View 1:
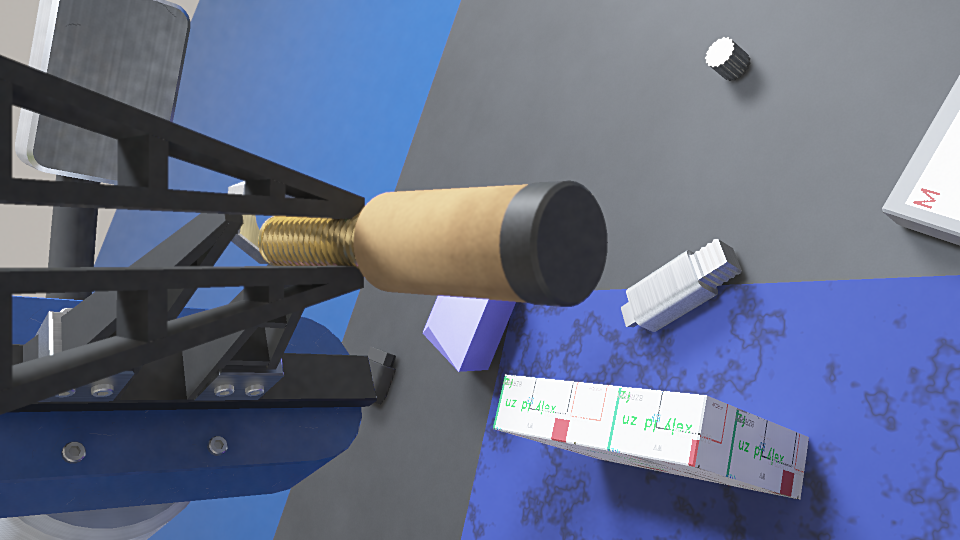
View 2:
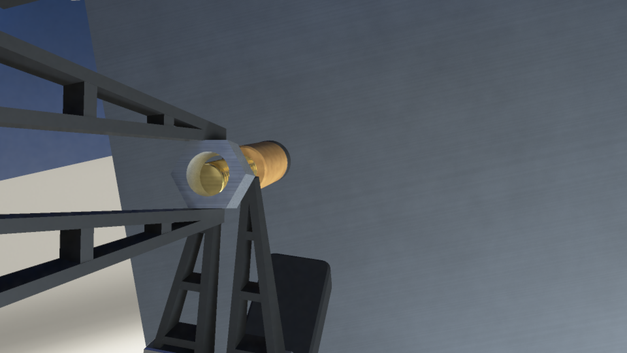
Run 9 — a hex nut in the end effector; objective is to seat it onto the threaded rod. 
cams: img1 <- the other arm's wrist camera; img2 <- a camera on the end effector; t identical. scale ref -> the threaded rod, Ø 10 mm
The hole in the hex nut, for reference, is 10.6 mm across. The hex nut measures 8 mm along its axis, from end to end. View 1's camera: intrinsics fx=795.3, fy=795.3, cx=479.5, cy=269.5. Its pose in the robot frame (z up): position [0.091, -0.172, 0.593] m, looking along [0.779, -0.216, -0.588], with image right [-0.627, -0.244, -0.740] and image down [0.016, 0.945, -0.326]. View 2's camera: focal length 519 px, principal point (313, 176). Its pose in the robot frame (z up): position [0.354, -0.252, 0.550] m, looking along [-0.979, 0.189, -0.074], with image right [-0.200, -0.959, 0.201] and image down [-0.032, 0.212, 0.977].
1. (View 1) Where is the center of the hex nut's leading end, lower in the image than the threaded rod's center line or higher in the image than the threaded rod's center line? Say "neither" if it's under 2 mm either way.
Higher
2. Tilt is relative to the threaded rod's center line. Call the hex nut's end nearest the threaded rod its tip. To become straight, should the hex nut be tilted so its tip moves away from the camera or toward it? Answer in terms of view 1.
It should be tilted so its tip moves away from the camera.
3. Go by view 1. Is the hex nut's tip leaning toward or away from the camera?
It's leaning toward the camera.
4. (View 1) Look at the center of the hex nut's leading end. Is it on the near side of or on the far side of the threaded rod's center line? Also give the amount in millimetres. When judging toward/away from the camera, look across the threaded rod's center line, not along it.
Far side, 3 mm
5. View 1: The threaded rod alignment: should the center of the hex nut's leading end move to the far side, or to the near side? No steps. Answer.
Near side
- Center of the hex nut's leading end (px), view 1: (282, 216)
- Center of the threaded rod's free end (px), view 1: (280, 241)
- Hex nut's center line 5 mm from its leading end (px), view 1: (272, 216)
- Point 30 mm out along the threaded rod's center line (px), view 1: (201, 240)
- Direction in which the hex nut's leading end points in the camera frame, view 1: [0.60, 0.02, -0.80]
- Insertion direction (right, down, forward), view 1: [0.73, 0.03, -0.69]
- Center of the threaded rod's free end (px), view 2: (205, 182)
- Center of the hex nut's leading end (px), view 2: (219, 176)
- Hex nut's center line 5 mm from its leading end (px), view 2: (212, 174)
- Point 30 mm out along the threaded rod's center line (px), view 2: (150, 199)
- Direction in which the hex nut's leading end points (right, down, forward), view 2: [0.16, 0.06, 0.99]
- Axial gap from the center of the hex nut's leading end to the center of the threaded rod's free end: 3 mm
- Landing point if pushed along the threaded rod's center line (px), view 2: (224, 174)
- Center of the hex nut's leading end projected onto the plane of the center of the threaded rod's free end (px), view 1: (291, 215)
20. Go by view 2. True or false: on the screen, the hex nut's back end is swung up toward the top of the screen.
True
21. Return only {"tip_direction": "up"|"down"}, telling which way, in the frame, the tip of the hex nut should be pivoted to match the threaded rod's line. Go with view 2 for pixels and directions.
{"tip_direction": "up"}
